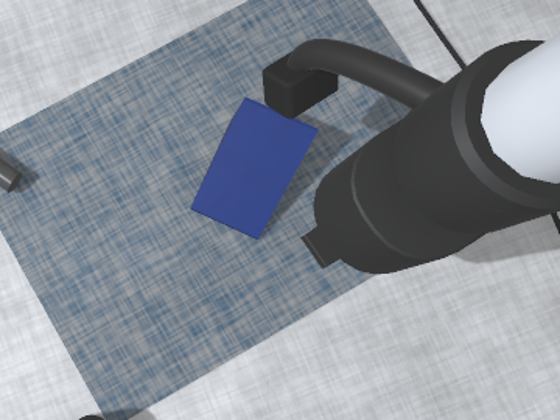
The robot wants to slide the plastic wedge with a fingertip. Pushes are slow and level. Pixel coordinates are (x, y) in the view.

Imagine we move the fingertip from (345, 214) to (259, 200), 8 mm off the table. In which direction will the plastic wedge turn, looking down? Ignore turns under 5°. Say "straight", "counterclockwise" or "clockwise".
clockwise
